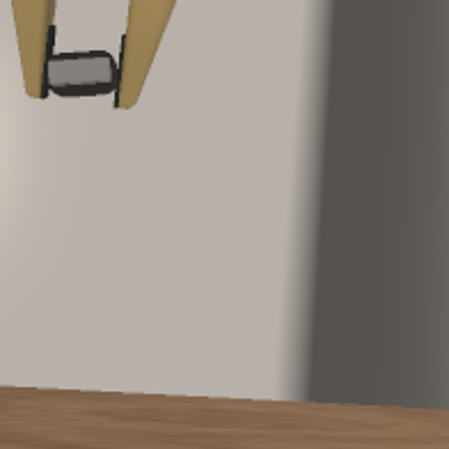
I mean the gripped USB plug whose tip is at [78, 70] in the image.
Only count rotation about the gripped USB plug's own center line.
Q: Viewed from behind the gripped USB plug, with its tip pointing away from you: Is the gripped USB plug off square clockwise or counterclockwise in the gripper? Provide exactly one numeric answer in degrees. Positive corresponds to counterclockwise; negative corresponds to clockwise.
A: -11

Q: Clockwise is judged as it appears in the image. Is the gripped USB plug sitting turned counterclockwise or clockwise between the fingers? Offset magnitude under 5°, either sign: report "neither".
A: Counterclockwise

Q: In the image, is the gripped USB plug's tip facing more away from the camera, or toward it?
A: Toward
